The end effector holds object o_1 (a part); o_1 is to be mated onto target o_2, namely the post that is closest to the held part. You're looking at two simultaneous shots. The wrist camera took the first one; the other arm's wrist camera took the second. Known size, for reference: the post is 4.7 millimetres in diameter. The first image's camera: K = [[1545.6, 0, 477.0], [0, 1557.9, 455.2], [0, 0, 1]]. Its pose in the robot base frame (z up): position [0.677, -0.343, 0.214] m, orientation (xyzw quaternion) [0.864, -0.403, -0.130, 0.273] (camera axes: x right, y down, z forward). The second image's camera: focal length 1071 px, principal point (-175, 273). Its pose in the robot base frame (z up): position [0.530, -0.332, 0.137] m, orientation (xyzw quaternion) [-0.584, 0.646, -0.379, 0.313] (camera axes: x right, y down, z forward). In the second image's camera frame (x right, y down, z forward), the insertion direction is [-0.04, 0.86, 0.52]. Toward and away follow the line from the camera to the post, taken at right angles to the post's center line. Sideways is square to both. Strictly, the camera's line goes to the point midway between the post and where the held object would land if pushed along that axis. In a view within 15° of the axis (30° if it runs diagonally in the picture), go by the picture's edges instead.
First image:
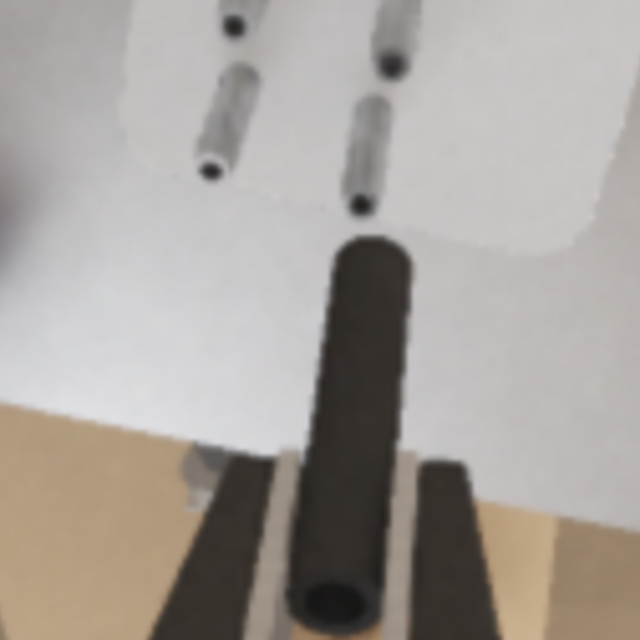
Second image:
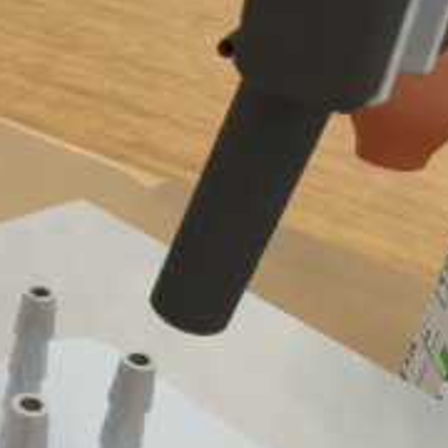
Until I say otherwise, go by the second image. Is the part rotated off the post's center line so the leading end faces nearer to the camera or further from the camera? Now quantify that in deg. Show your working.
If it were straight, the part would be seen about 60° from end-on
It's seen about 56° from end-on
Its rear end leans 60 - 56 = 4° nearer to the camera, so its leading end points further from the camera
So: Further, 4°
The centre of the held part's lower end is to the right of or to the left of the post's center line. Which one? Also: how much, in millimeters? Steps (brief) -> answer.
Leading end at (188, 311), post at (139, 359)
Gap along the axis ≈ 6.7 mm
Pushed straight on, it lands at (174, 366)
Its miss has a component of 35.6 px to the right
Scale that way ≈ 10.13 px/mm
Offset = 35.6 / 10.13 = 3.5 mm
So: Right, 3.5 mm
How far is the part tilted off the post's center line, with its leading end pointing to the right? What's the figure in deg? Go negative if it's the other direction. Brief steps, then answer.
Leading end at (188, 311)
20 mm back along its center line: (266, 139)
If it were straight, that would be at (235, 125)
The difference has a component of 33.0 px to the right
At about 11.88 px/mm, that's 33.0 / 11.88 = 2.8 mm
Its rear end leans asin(2.8 / 20) = 8° that way, so its leading end points to the left
So: -8
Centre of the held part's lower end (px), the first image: (373, 266)
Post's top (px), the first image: (360, 205)
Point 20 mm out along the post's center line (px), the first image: (345, 305)
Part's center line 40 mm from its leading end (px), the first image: (338, 576)
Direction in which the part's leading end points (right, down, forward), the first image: [0.02, -0.70, 0.72]
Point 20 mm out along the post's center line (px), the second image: (179, 186)
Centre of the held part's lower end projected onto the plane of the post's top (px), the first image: (377, 234)
